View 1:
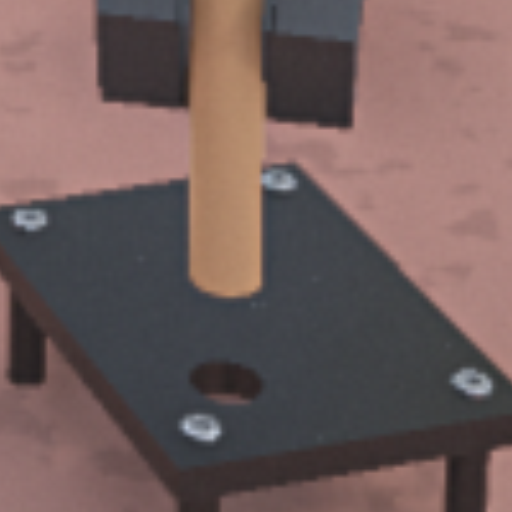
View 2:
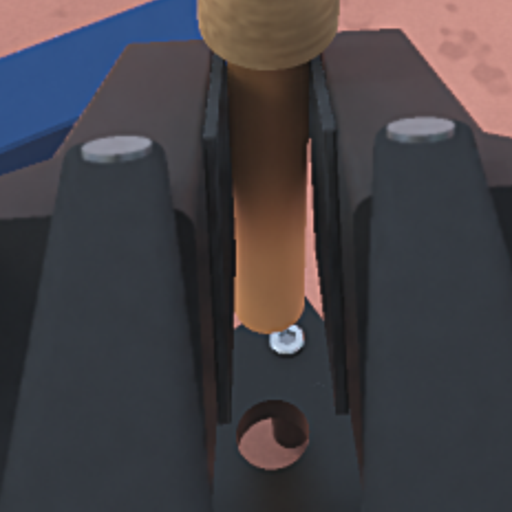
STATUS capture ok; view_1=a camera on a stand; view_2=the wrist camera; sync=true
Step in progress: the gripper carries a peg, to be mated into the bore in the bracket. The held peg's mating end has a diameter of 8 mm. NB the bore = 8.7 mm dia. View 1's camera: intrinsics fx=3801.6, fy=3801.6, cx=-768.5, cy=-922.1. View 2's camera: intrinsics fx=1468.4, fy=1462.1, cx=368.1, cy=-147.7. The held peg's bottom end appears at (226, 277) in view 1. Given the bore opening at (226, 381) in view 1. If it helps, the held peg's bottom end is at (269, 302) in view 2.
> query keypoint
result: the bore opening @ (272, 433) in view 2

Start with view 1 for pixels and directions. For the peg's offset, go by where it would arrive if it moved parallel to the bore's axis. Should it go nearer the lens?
No
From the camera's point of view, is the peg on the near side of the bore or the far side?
The near side.
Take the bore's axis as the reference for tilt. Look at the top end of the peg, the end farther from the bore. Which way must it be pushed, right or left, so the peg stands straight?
Right
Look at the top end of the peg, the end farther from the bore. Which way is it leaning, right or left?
Left
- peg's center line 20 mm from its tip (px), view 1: (226, 120)
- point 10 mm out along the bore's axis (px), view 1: (229, 306)
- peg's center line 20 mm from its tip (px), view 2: (269, 195)
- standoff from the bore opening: 17.6 mm
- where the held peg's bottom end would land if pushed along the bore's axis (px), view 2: (273, 383)
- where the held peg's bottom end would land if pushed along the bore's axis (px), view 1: (220, 411)
